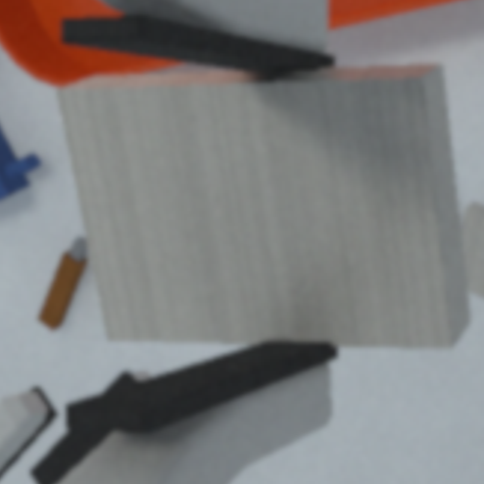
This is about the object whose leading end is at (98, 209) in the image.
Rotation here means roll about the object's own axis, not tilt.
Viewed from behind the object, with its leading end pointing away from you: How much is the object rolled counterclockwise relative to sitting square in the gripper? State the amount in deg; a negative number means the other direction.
16
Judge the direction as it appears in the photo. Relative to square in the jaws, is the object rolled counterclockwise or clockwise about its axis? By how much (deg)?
Counterclockwise, 16 deg
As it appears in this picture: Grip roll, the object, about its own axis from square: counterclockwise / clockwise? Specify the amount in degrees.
Counterclockwise, 16 deg
